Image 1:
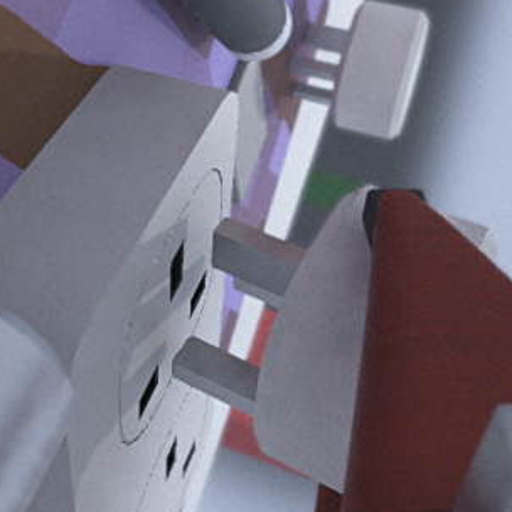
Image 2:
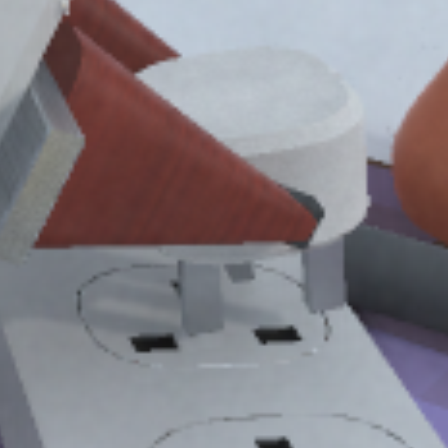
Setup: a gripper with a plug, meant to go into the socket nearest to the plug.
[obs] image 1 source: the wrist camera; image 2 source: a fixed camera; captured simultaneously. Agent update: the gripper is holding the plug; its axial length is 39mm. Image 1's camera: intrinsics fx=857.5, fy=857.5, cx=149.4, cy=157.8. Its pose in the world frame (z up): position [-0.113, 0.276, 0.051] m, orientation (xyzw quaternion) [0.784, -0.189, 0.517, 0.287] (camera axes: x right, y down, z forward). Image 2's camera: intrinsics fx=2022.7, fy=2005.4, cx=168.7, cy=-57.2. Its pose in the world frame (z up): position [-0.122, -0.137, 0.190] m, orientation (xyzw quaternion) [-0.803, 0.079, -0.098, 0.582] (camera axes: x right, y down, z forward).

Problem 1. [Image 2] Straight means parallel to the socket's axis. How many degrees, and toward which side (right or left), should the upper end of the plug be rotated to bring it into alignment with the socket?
7° to the right
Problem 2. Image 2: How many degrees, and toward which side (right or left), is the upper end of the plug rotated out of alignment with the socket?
7° to the left
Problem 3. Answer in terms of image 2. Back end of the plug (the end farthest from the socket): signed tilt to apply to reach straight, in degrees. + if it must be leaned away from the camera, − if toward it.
2°
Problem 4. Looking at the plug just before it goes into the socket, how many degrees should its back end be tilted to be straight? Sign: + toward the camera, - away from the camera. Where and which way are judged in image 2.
-2°
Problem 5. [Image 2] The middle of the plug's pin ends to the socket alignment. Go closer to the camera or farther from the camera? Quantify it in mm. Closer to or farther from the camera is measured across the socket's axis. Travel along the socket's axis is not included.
Closer, 3 mm
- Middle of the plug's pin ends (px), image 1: x=213, y=272
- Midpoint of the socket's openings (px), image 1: x=175, y=303
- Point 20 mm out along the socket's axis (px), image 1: x=297, y=343
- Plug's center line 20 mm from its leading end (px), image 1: x=327, y=322
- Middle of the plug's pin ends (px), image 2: x=249, y=292
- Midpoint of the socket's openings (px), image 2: x=202, y=312
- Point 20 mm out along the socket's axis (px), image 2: x=210, y=210
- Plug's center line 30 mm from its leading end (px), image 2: x=239, y=140
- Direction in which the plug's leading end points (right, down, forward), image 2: [0.07, 0.94, 0.34]
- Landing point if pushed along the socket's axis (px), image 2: x=247, y=309
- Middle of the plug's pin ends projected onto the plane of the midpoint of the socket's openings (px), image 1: x=194, y=266
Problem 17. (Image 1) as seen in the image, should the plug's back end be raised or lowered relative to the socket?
it should be raised.
